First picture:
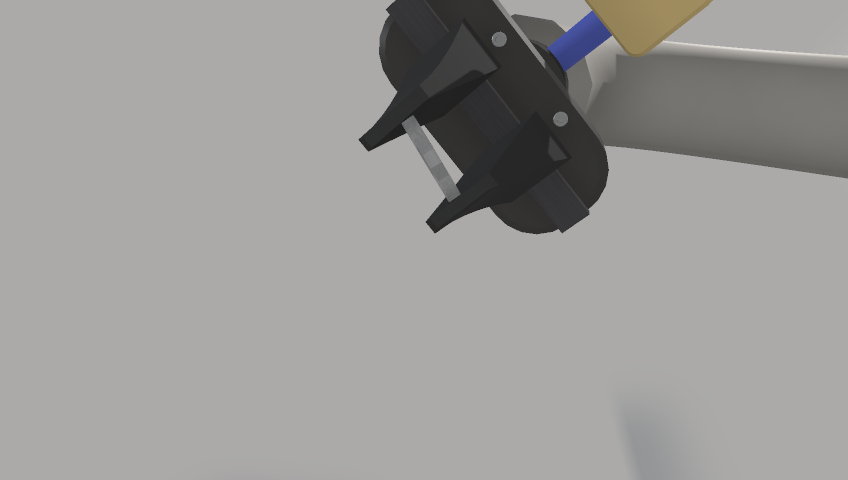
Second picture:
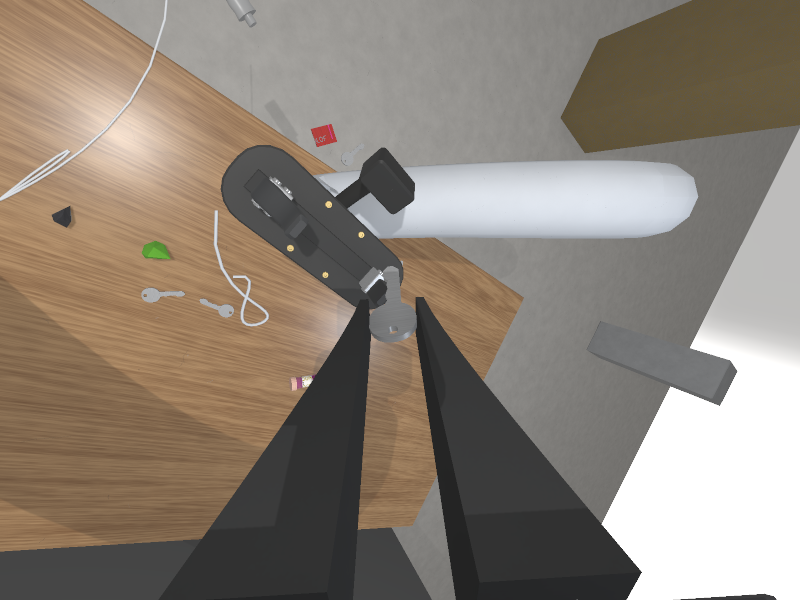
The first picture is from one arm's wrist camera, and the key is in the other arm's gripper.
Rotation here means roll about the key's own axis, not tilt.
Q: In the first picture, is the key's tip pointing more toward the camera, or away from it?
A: toward
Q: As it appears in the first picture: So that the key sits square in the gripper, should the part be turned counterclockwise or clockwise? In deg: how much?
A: counterclockwise, 7.7°
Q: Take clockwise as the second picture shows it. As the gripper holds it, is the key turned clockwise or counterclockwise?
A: counterclockwise
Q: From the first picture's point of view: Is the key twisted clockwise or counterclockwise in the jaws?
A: clockwise
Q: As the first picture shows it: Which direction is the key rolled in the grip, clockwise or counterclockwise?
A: clockwise
